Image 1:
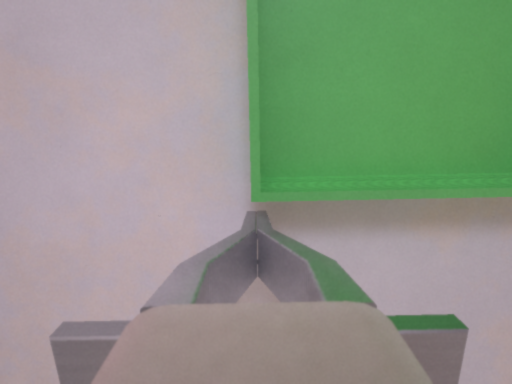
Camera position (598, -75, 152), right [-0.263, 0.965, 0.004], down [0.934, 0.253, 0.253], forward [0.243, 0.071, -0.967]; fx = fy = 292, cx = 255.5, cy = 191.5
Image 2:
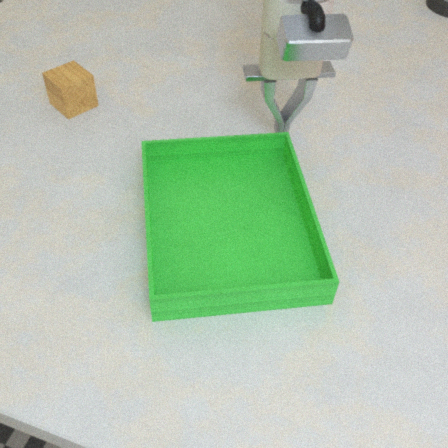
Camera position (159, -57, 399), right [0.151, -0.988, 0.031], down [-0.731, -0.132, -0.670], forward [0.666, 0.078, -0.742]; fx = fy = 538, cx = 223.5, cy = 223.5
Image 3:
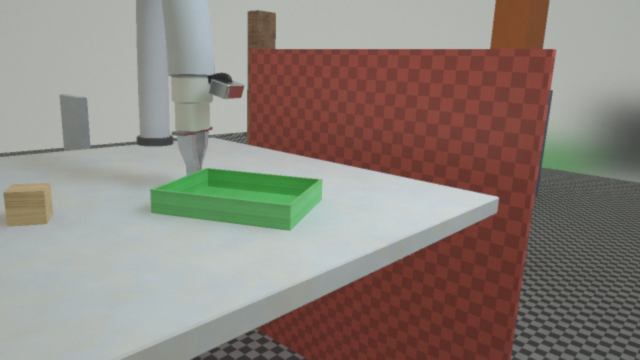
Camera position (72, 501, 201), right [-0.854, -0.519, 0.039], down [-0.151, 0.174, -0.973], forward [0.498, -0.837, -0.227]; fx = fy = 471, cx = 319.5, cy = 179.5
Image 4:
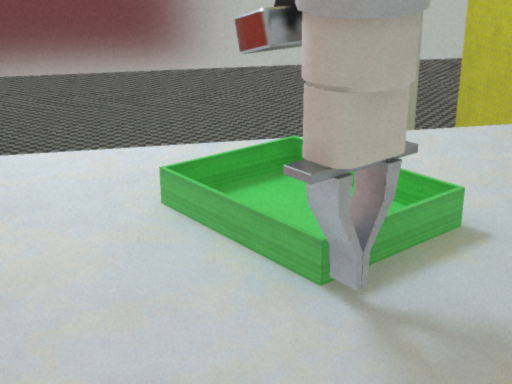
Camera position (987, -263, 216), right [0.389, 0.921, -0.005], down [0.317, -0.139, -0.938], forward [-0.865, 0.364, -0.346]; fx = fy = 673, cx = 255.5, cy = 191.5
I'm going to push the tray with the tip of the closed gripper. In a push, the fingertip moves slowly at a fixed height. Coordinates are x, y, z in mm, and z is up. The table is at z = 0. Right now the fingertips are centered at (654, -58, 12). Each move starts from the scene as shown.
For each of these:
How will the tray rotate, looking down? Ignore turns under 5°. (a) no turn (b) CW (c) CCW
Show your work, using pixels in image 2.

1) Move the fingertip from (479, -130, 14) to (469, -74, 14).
Center of mass: (228, 220)
Path: (343, 260) to (280, 260)
Looking along the push, its line passes 54 mm left of the center of mass.
Pushing on the left turns it clockwise.
Answer: b

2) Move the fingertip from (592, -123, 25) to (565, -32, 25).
Center of mass: (228, 220)
Path: (338, 169) to (248, 175)
Looking along the push, its line passes 46 mm right of the center of mass.
Pushing on the right turns it counterclockwise.
Answer: c

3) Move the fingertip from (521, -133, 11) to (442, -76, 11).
Center of mass: (228, 220)
Path: (345, 229) to (281, 286)
Looking along the push, its line passes 88 mm left of the center of mass.
Pushing on the left turns it clockwise.
Answer: b

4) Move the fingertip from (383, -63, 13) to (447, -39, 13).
Center of mass: (228, 220)
Path: (258, 341) to (240, 274)
Looking along the push, its line passes 4 mm left of the center of mass.
That leaves almost no lever to turn it.
Answer: a

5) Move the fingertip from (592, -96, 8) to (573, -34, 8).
Center of mass: (228, 220)
Path: (310, 177) to (250, 182)
Looking along the push, its line passes 53 mm right of the center of mass.
Pushing on the right turns it counterclockwise.
Answer: c
